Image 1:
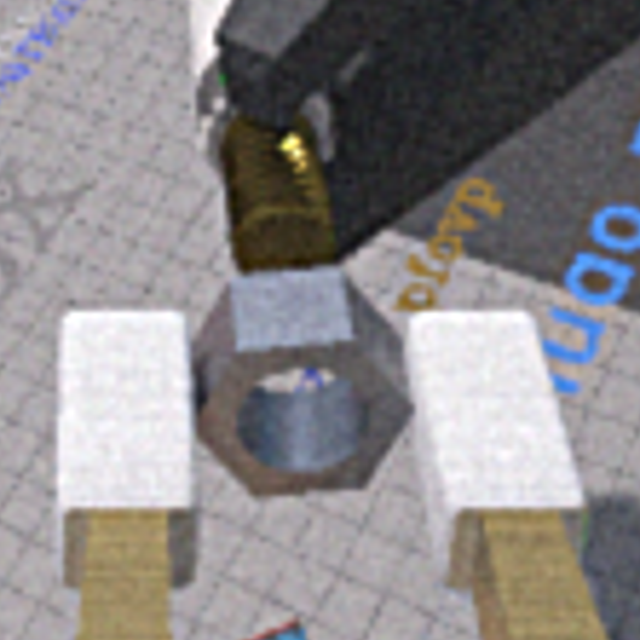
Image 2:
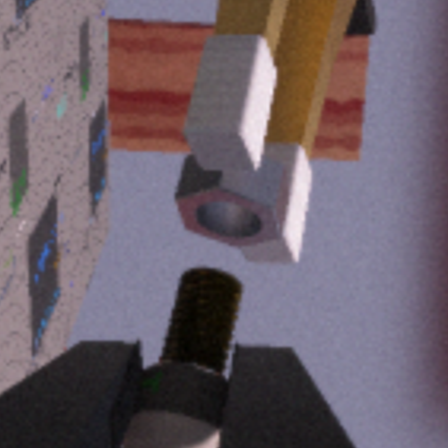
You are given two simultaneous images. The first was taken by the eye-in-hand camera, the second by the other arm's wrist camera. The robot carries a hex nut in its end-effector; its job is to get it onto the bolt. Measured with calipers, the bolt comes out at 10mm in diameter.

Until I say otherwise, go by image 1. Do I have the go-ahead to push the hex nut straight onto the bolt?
Yes. It's lined up and straight, so slide it straight on.
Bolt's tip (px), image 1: [283, 252]
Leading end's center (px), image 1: [292, 343]
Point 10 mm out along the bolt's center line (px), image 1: [294, 332]
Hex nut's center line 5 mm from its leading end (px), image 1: [298, 388]
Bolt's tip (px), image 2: [212, 281]
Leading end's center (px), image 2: [228, 220]
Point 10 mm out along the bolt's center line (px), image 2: [226, 225]
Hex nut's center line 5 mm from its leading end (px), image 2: [234, 193]
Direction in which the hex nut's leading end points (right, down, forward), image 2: [-0.14, 0.84, -0.53]
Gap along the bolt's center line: 11.2 mm
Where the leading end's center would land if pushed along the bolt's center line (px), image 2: [213, 282]
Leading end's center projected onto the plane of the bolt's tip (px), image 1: [279, 252]
